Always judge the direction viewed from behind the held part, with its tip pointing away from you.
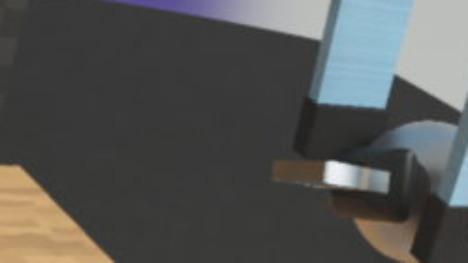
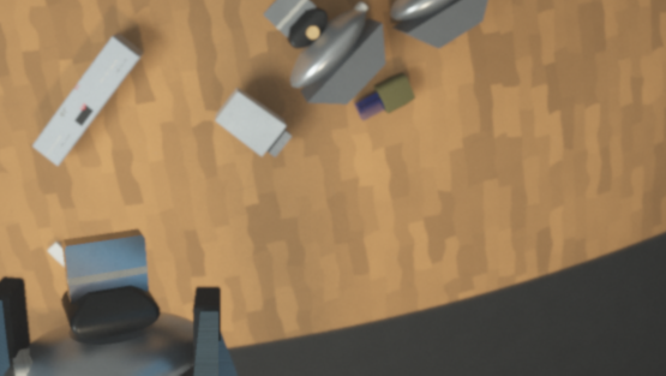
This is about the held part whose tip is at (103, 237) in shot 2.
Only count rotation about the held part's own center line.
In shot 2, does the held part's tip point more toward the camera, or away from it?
toward

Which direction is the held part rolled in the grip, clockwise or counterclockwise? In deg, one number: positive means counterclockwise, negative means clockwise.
-23.7
